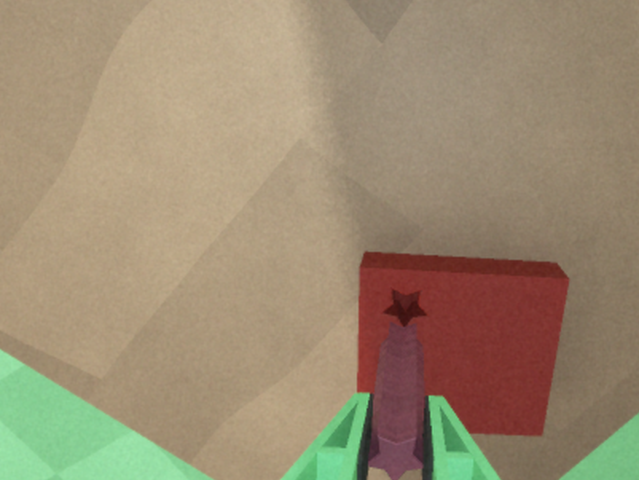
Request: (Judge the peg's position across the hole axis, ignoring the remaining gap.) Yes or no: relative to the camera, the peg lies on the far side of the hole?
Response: Yes
